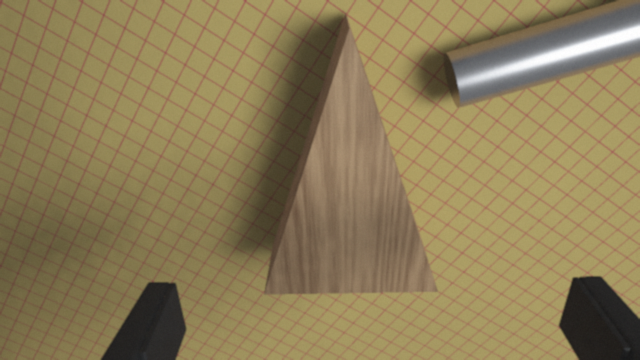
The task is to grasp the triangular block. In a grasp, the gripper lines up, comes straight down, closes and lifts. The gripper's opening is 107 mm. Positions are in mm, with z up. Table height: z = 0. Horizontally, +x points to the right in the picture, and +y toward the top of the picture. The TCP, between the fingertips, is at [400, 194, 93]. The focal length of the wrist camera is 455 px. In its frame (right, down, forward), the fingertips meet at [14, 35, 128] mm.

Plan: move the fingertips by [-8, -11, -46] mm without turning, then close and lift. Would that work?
No

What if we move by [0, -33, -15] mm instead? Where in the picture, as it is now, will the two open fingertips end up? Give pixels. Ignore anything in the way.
[207, 347] and [519, 344]

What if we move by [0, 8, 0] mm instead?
[177, 283] and [572, 278]
